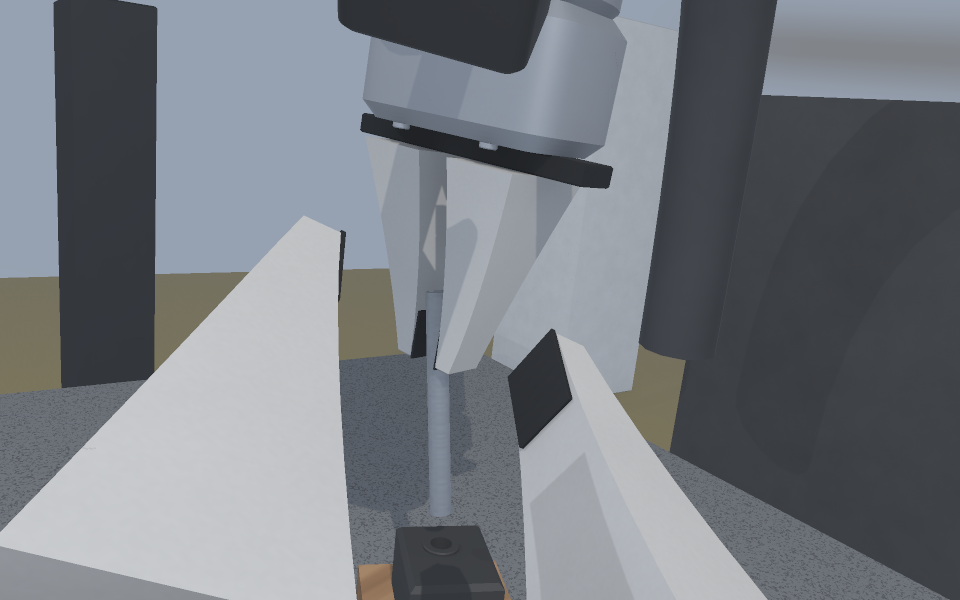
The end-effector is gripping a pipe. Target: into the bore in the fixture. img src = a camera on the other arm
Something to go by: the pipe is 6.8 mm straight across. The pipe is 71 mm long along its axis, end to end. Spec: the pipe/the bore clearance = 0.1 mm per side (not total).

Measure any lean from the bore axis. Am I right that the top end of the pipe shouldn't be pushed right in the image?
No
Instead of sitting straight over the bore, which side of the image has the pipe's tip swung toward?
Right
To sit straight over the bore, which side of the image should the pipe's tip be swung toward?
Left
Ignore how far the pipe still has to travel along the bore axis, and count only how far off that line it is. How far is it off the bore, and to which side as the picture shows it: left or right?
1.3 mm to the left
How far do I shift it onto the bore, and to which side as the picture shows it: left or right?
1.3 mm to the right
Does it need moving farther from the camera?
No.
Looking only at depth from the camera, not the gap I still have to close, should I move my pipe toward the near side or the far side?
Toward the near side.
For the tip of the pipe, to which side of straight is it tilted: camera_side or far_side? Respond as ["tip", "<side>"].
["tip", "camera_side"]
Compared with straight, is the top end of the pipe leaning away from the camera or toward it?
Away
